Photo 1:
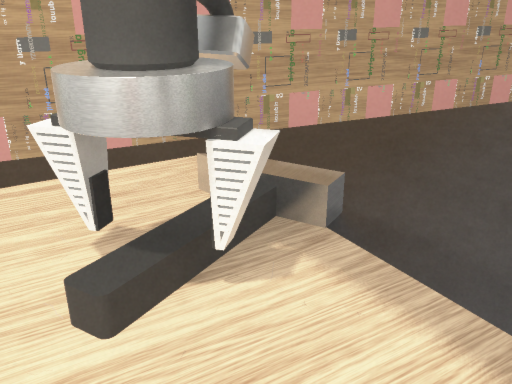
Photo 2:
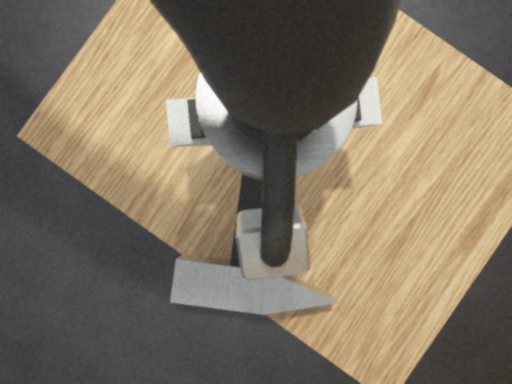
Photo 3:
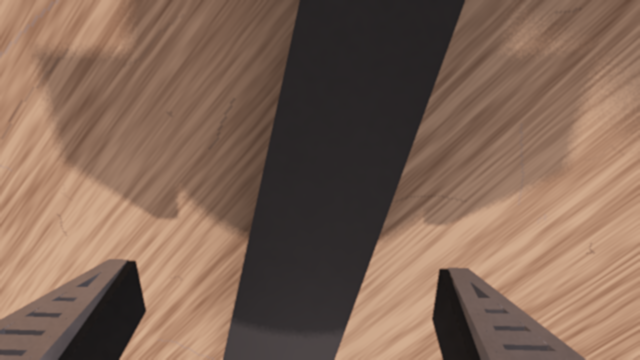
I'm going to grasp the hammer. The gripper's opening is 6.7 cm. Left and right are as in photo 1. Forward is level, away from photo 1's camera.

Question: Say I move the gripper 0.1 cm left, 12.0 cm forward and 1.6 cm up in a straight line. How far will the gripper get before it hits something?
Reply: All the way
